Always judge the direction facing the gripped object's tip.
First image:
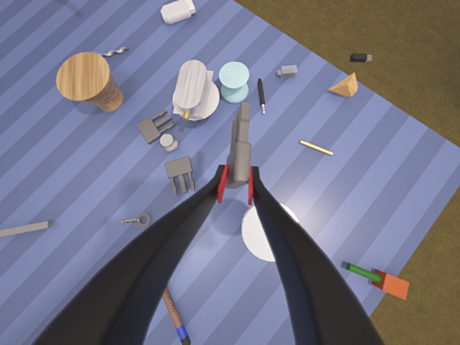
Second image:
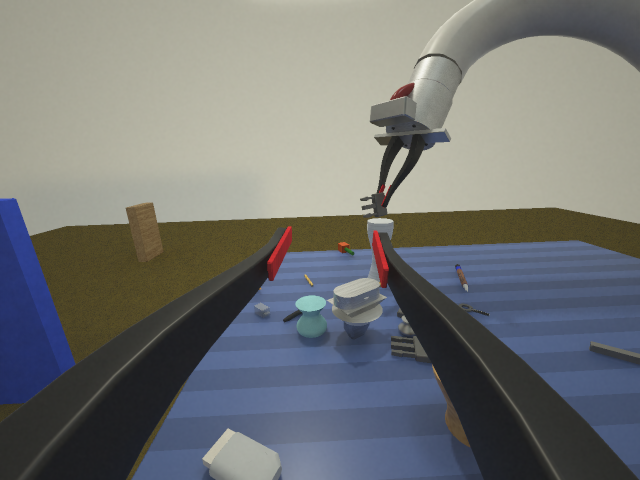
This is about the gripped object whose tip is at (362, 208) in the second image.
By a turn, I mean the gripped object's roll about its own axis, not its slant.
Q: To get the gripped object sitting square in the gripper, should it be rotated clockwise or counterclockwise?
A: Clockwise
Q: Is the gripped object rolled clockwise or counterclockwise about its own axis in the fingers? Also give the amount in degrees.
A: 14.3° counterclockwise
